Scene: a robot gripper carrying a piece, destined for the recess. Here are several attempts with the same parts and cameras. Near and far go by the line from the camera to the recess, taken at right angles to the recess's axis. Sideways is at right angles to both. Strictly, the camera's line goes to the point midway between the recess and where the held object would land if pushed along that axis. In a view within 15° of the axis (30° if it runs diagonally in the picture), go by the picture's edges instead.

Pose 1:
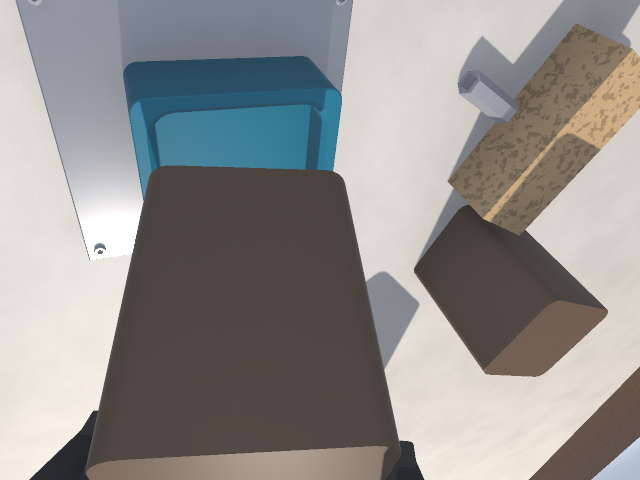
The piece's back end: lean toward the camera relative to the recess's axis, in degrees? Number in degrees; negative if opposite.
-2

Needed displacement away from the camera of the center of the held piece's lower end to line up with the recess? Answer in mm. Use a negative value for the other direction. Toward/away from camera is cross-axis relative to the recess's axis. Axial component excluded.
1.6

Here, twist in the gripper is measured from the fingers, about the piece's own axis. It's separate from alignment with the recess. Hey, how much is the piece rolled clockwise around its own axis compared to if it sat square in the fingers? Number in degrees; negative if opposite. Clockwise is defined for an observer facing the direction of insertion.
3

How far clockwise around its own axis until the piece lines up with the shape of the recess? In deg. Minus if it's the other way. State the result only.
0

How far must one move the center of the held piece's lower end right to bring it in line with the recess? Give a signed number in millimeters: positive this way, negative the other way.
5.1
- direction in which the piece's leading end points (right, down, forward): [-0.10, -0.73, 0.68]

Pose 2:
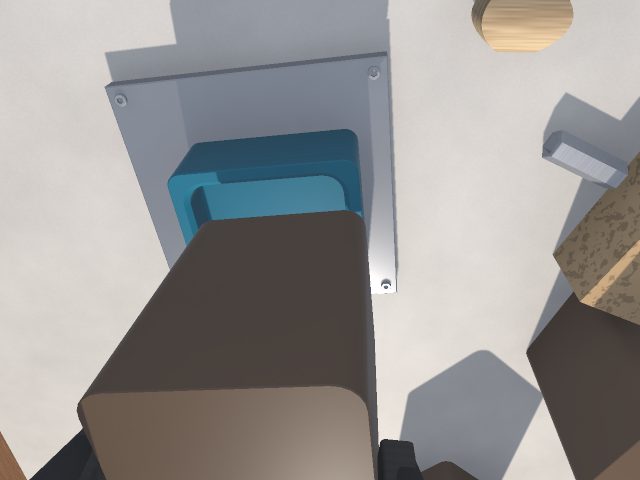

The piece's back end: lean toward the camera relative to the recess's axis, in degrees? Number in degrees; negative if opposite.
6

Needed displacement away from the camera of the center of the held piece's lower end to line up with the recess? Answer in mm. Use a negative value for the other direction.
2.9

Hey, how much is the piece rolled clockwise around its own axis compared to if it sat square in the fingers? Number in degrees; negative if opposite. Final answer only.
-11

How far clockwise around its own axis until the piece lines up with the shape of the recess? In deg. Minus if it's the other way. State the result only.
0

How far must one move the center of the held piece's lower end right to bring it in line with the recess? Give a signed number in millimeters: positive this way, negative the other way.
-8.4
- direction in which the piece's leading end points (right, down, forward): [0.08, -0.46, 0.89]

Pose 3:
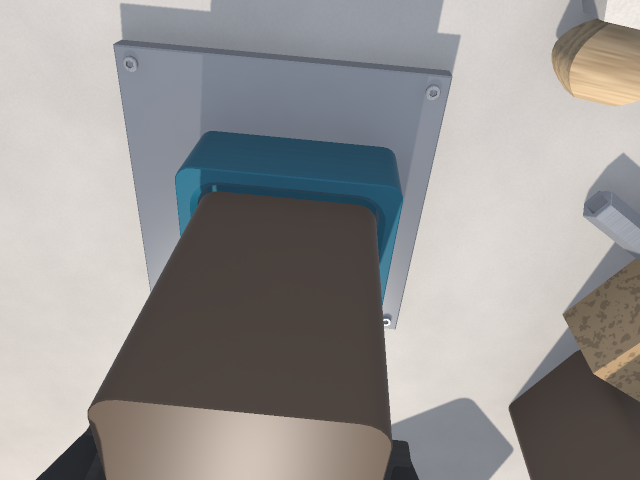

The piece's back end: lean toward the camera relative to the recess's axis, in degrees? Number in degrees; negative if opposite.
0

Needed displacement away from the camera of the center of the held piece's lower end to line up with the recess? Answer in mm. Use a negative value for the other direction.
0.0

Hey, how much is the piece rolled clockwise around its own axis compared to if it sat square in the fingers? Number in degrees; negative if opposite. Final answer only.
0

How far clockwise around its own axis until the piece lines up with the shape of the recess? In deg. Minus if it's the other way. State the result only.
0

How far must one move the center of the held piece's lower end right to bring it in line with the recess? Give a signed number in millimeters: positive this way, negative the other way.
0.0
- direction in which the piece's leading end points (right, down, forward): [0.06, -0.56, 0.83]

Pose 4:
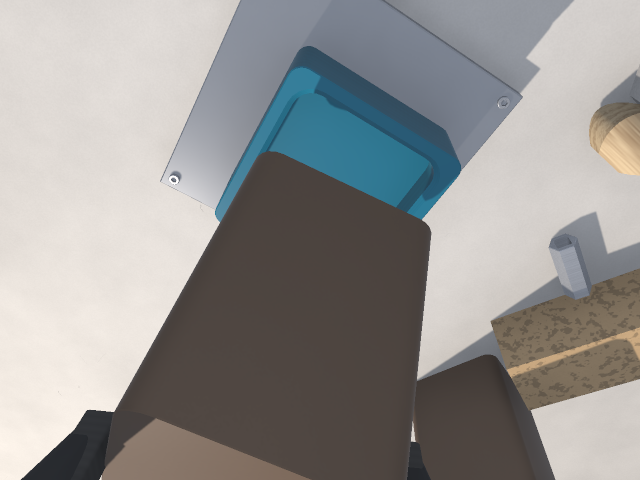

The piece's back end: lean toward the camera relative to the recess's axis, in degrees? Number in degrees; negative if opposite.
-11

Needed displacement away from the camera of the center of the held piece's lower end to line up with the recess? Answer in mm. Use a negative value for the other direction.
-1.9

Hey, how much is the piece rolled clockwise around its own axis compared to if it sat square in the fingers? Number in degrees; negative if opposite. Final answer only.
18

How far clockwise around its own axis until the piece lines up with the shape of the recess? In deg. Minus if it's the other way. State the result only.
7

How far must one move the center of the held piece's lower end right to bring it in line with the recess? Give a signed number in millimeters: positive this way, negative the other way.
3.8
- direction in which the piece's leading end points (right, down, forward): [0.23, -0.69, 0.69]

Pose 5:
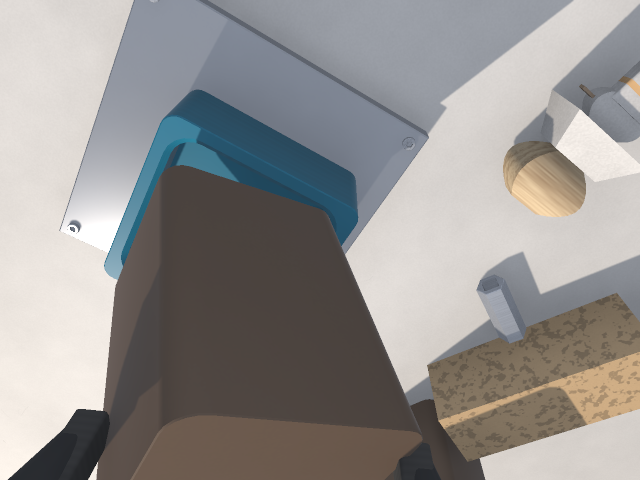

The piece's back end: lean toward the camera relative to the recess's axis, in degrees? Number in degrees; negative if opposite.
-2

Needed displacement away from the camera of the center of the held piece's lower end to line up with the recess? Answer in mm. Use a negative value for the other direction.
3.3

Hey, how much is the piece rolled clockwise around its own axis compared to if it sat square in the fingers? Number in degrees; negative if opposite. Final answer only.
25

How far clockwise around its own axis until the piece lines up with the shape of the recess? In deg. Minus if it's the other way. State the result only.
1

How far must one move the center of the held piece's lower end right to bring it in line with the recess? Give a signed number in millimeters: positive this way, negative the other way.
-0.6
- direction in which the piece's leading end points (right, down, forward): [-0.24, -0.63, 0.74]

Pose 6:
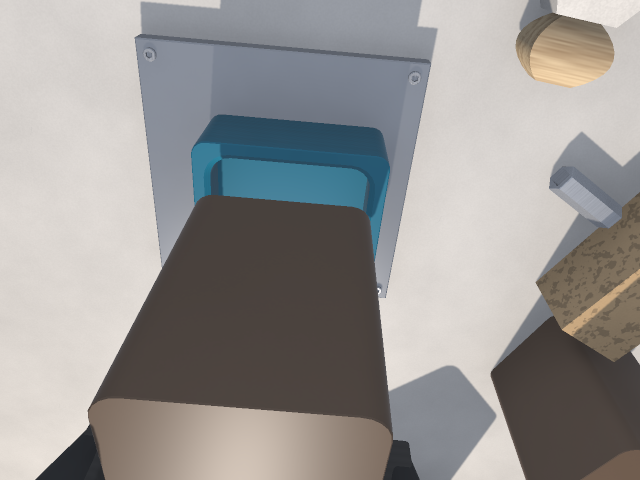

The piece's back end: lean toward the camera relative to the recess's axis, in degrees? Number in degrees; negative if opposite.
0

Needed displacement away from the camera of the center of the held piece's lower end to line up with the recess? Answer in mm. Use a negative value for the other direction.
0.1

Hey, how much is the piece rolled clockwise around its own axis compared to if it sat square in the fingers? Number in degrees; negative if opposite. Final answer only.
0

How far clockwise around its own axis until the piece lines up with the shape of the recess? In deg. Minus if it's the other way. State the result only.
0

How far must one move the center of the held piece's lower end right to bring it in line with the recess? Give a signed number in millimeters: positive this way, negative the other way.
0.2
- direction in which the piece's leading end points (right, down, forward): [0.04, -0.54, 0.84]

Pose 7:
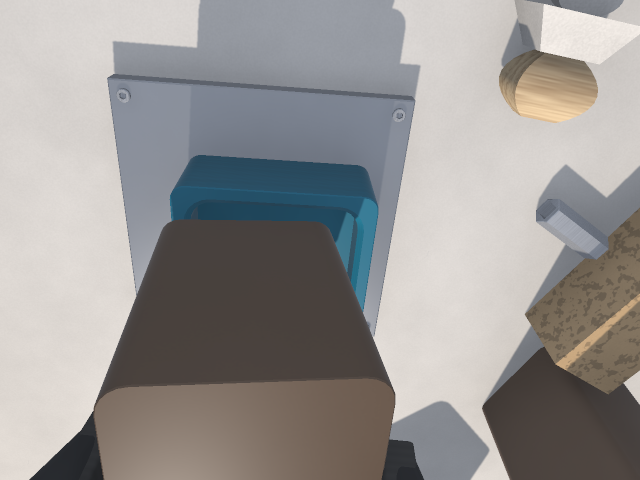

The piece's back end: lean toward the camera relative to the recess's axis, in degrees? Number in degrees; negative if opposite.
6

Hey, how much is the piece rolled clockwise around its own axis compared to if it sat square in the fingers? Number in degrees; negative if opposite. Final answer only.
-1

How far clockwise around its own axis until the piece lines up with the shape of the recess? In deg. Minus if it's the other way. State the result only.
0

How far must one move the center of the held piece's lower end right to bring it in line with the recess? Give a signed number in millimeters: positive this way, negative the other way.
8.3
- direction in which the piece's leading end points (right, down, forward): [-0.14, -0.42, 0.90]

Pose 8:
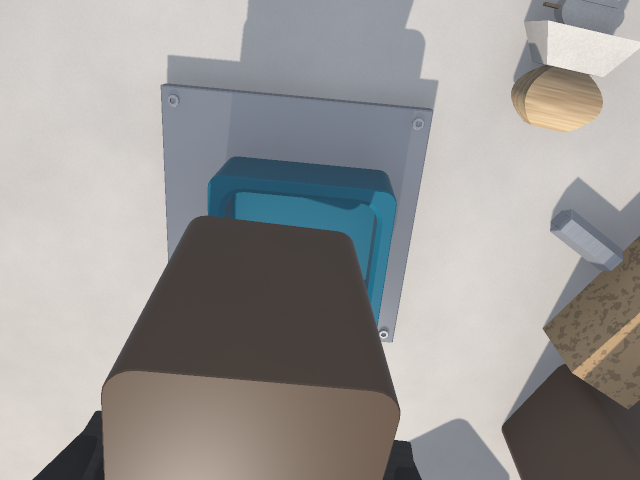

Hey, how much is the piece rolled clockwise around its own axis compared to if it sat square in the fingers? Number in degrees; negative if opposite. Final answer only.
4

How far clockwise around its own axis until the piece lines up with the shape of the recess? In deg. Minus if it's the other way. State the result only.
-4

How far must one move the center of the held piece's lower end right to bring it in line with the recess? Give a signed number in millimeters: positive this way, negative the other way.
9.2
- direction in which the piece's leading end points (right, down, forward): [-0.05, -0.41, 0.91]
